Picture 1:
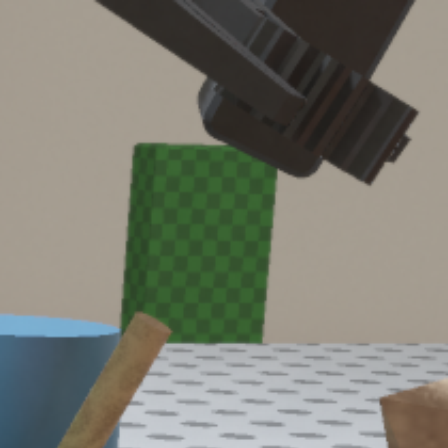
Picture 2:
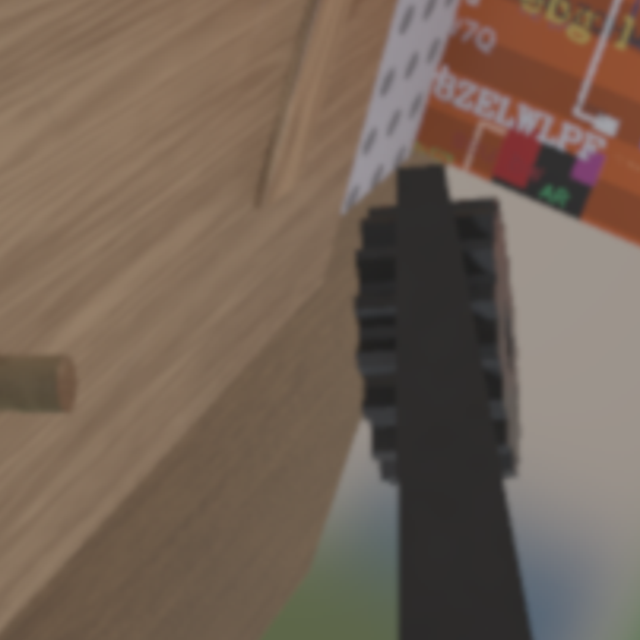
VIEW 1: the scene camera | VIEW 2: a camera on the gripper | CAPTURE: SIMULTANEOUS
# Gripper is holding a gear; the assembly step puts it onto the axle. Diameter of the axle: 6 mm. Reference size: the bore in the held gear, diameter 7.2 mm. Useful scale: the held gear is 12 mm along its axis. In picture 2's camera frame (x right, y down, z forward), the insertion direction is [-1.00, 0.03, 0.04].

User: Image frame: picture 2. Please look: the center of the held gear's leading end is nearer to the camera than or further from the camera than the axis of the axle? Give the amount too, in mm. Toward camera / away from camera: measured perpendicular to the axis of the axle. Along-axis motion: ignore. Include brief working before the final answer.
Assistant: Picture 2: leading end at x=381, y=345, axle at x=67, y=384
Picture 1: leading end at x=291, y=137, axle at x=153, y=322
Let g be the gap along the axis, d the offset away from picture 2's camera, and s the offset downward in picture 2
s ≈ -3.7 mm
In picture 2 it looks 29.2 mm out along the axis: 0.94 g + 0.34 d + 0.01 s = 29.2
In picture 1 it looks 32.3 mm out along the axis: 0.98 g - 0.2 d = 32.3
Solving: g = 32.3 mm, d = -3.3 mm
Answer: 3.3 mm nearer
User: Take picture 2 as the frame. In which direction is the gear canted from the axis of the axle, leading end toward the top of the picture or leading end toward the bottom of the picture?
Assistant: down
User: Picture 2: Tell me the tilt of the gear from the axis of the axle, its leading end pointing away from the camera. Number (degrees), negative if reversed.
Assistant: 4
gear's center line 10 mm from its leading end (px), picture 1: x=331, y=76
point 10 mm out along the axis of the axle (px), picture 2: x=161, y=385
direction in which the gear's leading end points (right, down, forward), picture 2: [-0.99, 0.09, 0.11]
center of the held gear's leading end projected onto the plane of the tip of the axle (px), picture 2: x=56, y=347
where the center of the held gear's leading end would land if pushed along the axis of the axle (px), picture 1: x=177, y=330
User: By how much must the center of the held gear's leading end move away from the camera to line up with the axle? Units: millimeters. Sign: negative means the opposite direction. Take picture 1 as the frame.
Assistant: -3.2
